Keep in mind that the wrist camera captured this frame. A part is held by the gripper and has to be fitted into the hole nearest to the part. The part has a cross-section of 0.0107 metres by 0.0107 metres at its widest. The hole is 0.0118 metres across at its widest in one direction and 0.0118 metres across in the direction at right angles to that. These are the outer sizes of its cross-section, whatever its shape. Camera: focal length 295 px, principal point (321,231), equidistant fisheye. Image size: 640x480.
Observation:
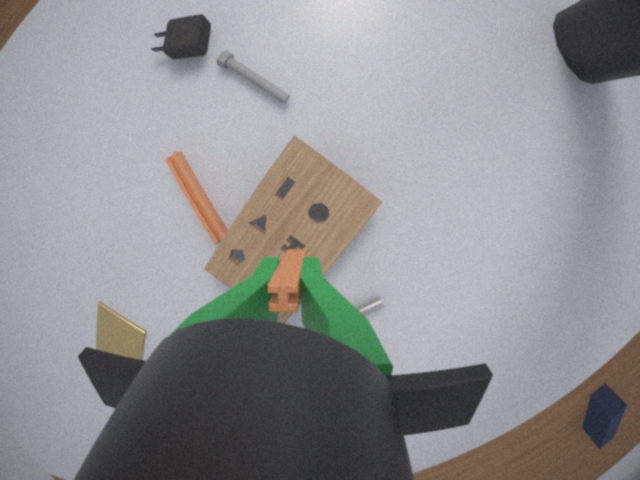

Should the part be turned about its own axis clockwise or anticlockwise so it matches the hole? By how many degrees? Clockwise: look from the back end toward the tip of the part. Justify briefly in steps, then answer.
Across its tip, its midline runs from (289,257) to (305,257)
Matched to the hole, that would run from (290,253) to (303,262)
So it's rolled about 37° anticlockwise
=> Clockwise, 37°

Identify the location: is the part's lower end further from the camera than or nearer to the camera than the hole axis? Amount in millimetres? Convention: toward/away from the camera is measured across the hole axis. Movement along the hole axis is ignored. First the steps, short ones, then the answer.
Tip at (297,257), hole at (292,247)
Gap along the axis ≈ 11.8 mm
Pushed straight in, it lands at (298,252)
Its miss has a component of 2.0 px further from the camera
Scale that way ≈ 1.49 px/mm
Offset = 2.0 / 1.49 = 1.3 mm
=> Further, 1.3 mm

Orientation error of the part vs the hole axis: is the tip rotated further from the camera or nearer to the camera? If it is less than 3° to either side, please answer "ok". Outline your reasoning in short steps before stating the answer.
Tip at (297,257)
50 mm back along its center line: (289,281)
If it were straight, that would be at (286,292)
The difference has a component of 11.1 px nearer to the camera
At about 2.05 px/mm, that's 11.1 / 2.05 = 5.4 mm
Its back end leans asin(5.4 / 50) = 6° that way, so its tip points further from the camera
=> Further
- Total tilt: 6°
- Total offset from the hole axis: 4.8 mm
